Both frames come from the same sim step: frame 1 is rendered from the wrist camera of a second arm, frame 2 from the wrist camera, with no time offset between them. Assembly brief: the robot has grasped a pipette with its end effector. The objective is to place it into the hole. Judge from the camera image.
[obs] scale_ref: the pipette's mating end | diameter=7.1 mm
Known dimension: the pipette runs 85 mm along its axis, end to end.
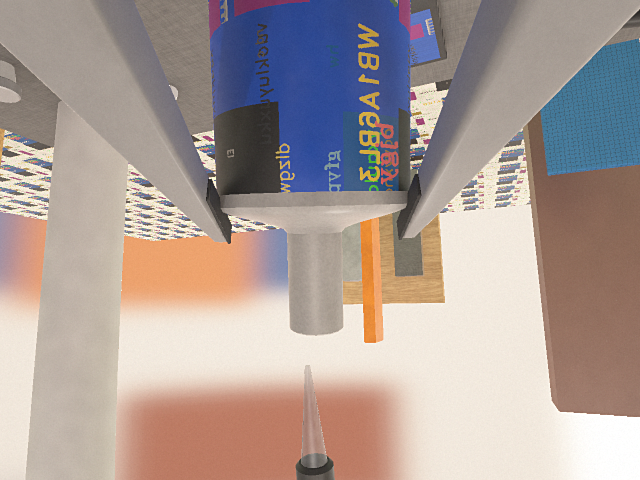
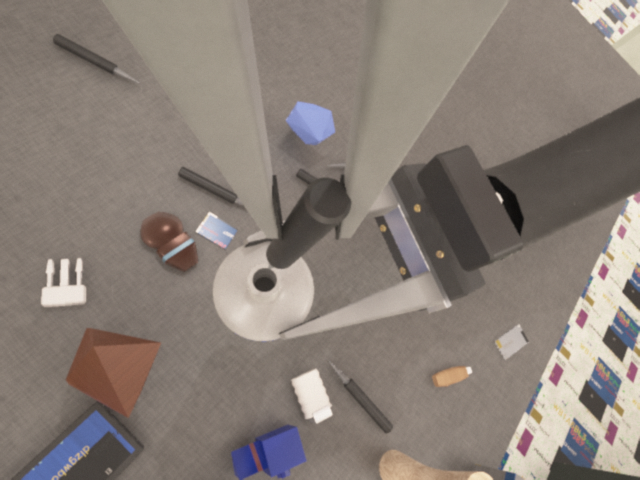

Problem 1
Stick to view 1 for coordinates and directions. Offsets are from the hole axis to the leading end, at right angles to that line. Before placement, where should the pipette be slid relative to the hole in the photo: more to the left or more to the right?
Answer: It should be slid more to the right.
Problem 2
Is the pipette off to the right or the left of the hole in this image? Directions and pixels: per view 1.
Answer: The left
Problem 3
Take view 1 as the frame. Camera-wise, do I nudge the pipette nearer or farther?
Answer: farther
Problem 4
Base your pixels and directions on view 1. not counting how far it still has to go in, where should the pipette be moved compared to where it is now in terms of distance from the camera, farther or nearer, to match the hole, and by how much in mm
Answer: farther, 3.1 mm
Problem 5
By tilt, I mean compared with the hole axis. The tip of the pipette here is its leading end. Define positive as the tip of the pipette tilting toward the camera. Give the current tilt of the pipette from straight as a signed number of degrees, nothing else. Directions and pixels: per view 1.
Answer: -6.8
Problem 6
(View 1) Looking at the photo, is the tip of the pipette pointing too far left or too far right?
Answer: It's pointing too far left.
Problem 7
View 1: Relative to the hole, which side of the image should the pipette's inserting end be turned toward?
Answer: Right
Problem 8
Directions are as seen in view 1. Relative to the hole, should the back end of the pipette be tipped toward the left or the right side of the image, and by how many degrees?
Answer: Toward the left side, 2.8 degrees
